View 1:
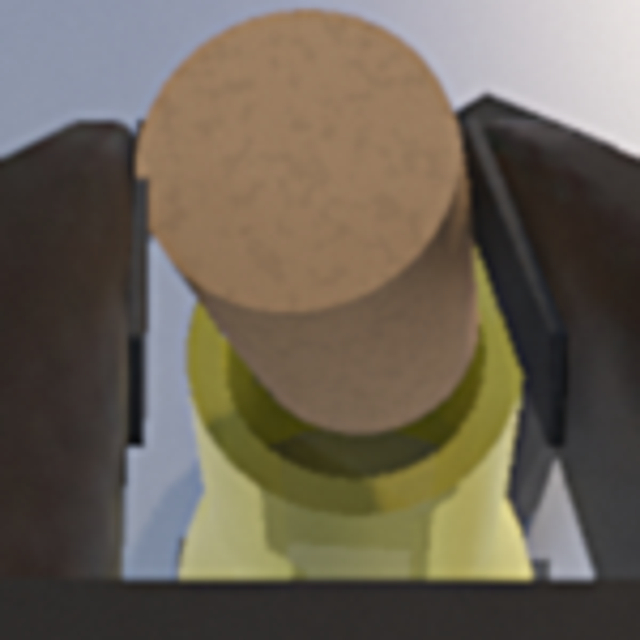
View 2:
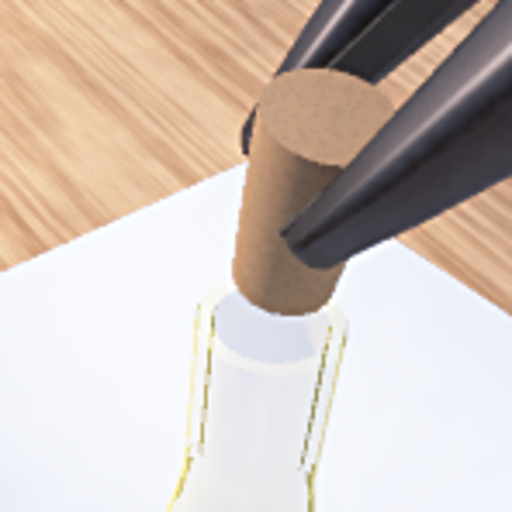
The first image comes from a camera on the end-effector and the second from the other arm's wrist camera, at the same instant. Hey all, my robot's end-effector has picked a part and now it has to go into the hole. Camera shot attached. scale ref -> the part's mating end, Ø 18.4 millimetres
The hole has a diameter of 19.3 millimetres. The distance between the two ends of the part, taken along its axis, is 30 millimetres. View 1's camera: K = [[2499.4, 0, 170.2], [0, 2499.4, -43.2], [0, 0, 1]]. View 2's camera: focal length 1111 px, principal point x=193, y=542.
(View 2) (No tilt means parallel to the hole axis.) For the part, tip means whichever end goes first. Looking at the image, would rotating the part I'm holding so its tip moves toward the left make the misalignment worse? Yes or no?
Yes

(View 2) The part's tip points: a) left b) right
a

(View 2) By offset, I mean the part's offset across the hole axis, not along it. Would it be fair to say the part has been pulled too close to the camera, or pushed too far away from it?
pushed

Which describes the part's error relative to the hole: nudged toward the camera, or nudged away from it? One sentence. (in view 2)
It's nudged away from the camera.

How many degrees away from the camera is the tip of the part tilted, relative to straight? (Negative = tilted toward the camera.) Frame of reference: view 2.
6°

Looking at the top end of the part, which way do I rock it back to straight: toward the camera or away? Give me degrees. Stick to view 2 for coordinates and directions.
Away from the camera, 6°

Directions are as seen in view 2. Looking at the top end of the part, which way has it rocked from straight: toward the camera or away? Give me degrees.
Toward the camera, 6°

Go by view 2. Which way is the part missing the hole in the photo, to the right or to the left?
It's missing it to the right.
